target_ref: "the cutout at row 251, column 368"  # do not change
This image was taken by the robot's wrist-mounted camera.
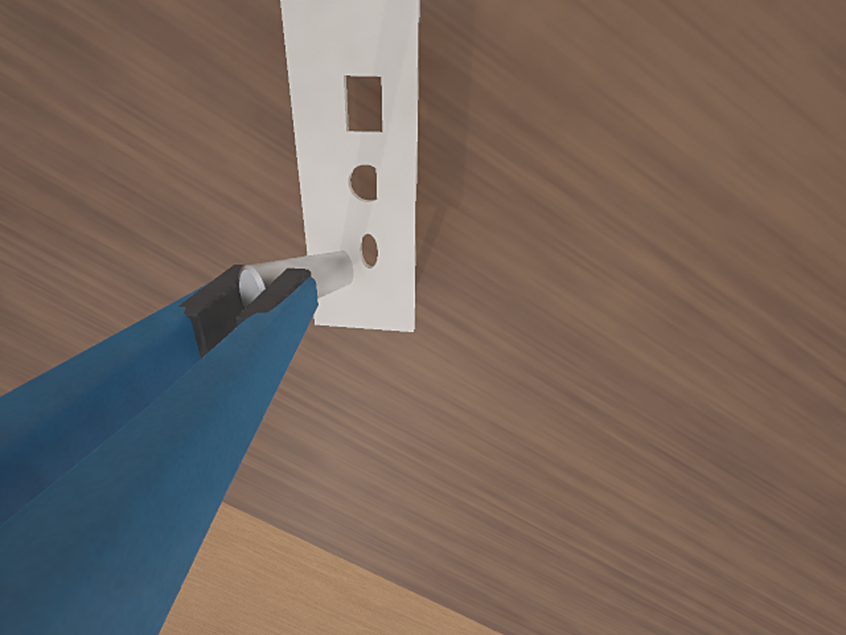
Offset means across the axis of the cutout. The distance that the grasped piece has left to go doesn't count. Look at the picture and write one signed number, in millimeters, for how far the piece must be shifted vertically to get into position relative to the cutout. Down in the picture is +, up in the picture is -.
-6.4 mm
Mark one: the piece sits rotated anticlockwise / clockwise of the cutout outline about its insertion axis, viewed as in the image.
anticlockwise
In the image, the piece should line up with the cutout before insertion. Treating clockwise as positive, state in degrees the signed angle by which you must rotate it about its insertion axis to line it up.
+12.5°
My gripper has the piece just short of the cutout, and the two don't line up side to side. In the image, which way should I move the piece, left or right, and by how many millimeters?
Right, 9.4 mm
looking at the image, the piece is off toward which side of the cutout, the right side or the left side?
the left side
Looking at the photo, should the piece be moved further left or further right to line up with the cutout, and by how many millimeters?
Further right, 9.4 mm
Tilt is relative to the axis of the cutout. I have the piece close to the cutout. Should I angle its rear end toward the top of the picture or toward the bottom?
Bottom
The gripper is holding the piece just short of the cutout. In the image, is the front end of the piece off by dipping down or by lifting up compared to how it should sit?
down
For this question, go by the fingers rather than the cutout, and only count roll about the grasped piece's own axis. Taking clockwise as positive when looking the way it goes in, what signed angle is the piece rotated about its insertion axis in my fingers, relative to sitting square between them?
-12.5°
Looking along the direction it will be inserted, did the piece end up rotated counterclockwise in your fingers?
Yes
